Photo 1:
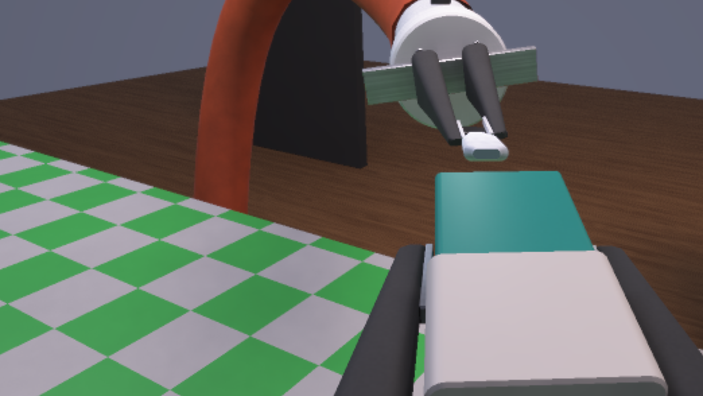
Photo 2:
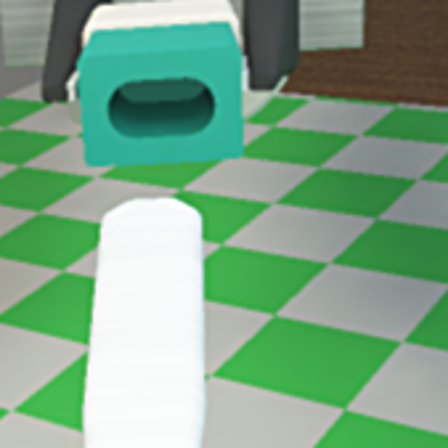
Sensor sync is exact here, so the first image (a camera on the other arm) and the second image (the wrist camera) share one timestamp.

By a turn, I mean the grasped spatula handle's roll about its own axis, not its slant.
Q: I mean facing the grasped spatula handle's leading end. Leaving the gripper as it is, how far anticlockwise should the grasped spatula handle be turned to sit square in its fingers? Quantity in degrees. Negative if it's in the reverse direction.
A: 9
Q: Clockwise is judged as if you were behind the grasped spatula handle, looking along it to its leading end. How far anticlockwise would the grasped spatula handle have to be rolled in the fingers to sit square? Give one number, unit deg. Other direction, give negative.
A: -9
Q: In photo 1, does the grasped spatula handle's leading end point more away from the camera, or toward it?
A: Toward
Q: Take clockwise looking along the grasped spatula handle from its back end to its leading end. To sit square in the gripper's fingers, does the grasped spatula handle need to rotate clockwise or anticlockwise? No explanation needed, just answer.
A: Clockwise
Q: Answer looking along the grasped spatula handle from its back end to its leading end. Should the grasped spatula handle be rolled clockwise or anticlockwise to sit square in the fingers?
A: Clockwise
